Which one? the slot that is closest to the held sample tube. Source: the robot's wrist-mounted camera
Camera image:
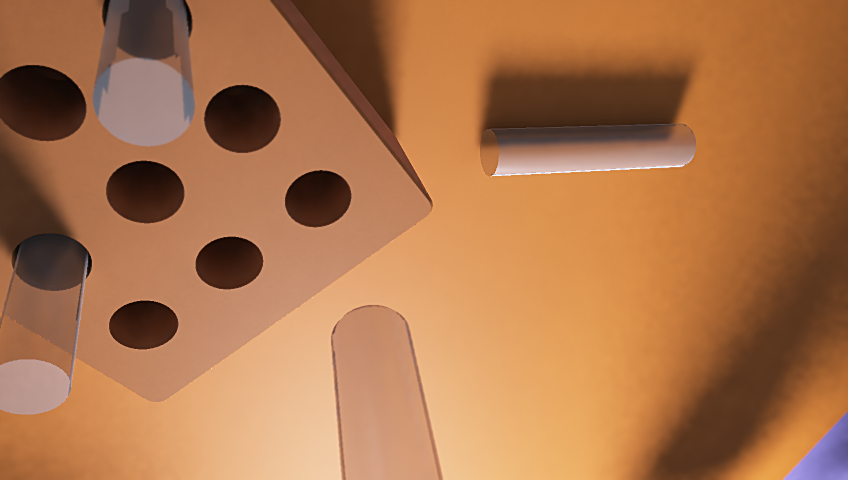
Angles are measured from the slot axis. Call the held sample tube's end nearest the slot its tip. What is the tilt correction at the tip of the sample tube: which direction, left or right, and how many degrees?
Left, 7°
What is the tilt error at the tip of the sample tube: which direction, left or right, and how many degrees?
Right, 7°
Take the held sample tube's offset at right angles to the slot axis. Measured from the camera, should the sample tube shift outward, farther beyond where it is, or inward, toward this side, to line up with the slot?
Outward
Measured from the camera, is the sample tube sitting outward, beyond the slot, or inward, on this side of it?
Inward
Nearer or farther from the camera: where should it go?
farther
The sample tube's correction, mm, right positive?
-1 mm
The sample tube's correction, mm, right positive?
-1 mm
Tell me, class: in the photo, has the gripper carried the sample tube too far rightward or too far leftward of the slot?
It has carried it too far rightward.
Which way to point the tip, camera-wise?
Toward the camera.
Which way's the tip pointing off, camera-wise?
Away from the camera.
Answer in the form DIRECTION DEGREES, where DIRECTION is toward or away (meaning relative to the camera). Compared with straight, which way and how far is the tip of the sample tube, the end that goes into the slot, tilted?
away 4
